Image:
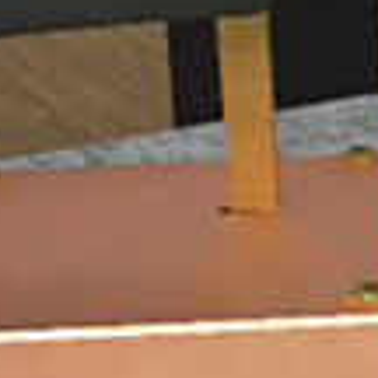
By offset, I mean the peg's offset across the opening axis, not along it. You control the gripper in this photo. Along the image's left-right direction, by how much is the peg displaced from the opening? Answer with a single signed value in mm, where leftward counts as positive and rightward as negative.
-2.2 mm
